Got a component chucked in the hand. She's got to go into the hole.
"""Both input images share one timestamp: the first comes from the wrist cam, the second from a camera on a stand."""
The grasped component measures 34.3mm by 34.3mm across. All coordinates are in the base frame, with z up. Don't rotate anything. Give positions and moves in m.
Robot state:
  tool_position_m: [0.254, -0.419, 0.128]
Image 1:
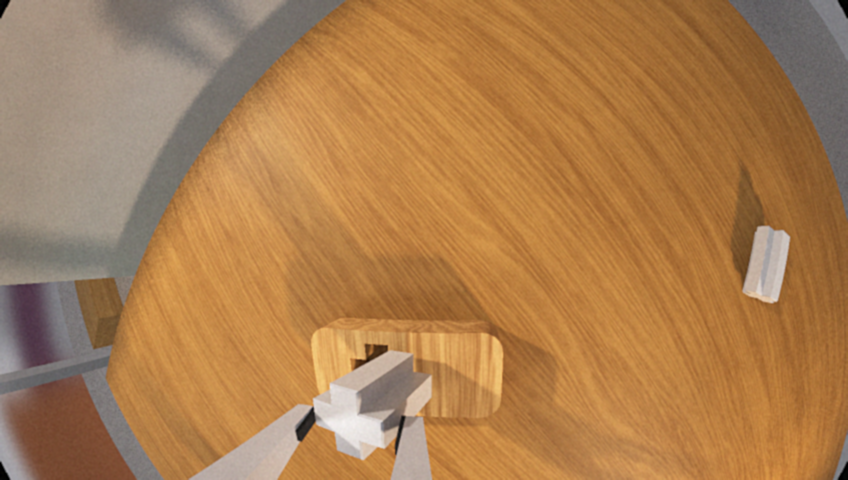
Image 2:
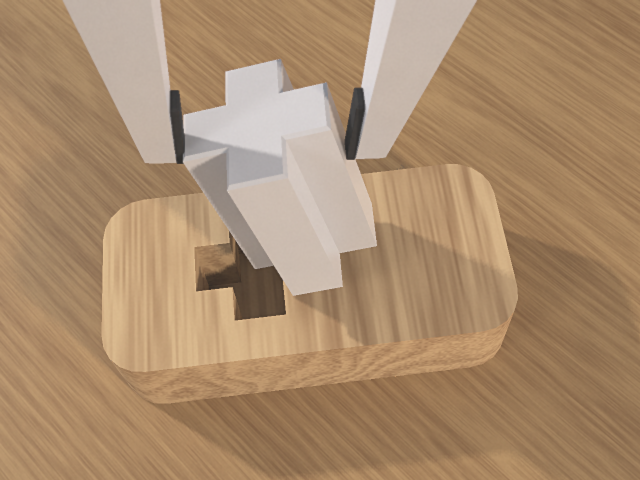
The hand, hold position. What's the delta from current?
[0.000, 0.000, 0.000]
